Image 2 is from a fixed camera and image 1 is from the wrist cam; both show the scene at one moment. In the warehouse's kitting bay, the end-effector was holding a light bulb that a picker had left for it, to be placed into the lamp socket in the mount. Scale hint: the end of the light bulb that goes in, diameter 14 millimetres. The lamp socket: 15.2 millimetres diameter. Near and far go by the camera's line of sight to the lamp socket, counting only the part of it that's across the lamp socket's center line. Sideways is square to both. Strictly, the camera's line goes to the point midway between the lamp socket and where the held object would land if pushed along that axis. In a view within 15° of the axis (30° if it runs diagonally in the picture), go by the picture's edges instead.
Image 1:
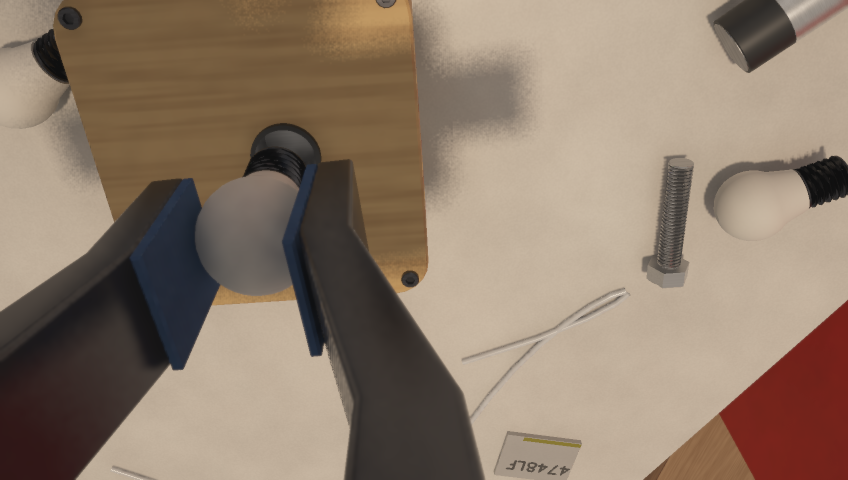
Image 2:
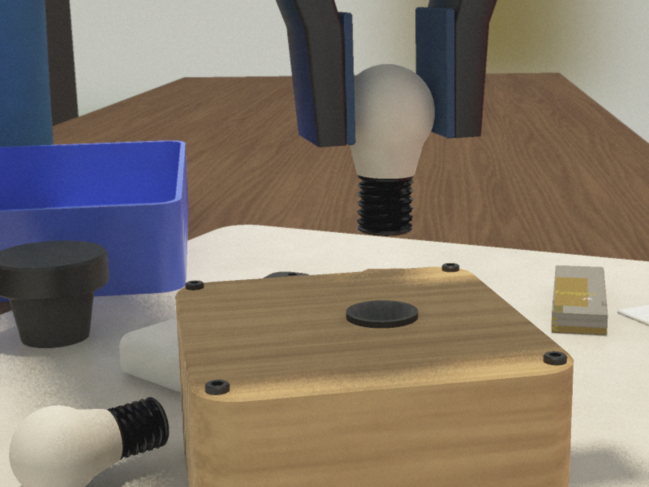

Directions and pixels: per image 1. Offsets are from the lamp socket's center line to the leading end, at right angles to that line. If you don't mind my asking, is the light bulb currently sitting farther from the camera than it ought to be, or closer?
closer
